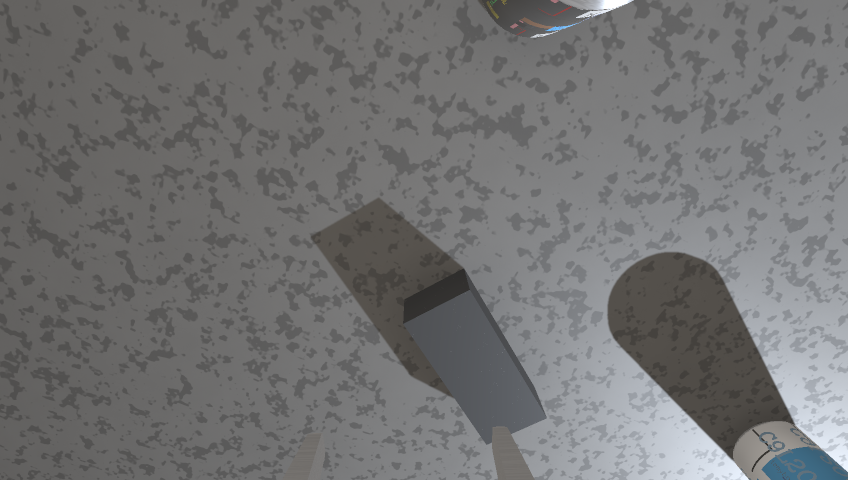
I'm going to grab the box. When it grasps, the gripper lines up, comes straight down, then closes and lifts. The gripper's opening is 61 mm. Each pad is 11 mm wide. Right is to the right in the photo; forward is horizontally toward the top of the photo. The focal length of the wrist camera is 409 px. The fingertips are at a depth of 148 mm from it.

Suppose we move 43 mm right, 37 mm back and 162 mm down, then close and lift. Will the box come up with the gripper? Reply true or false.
false

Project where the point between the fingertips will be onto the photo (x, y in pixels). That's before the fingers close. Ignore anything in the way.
(468, 305)
